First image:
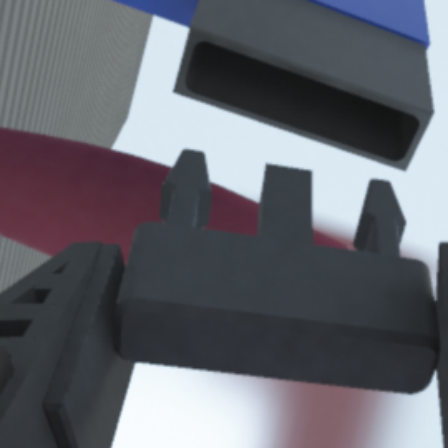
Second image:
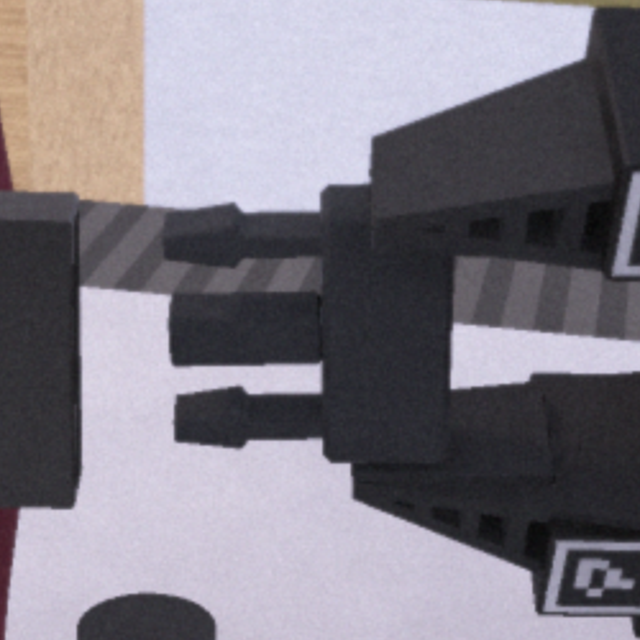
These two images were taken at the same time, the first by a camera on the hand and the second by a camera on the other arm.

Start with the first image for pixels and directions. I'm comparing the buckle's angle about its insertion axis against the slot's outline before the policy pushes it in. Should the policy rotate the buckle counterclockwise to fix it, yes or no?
No.

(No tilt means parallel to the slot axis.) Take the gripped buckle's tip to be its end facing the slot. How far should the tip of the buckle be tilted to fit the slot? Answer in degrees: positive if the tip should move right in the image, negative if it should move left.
+3°

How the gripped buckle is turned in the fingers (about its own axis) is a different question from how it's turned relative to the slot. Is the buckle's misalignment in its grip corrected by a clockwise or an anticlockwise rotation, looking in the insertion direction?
Anticlockwise

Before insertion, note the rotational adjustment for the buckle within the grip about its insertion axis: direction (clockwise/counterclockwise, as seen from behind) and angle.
Counterclockwise, 13°

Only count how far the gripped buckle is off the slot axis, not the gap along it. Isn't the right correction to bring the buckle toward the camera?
Yes

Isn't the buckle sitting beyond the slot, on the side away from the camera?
Yes

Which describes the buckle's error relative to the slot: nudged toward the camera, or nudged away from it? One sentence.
It's nudged away from the camera.

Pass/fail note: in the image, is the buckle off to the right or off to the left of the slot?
Off to the left

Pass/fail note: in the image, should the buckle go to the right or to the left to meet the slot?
To the right
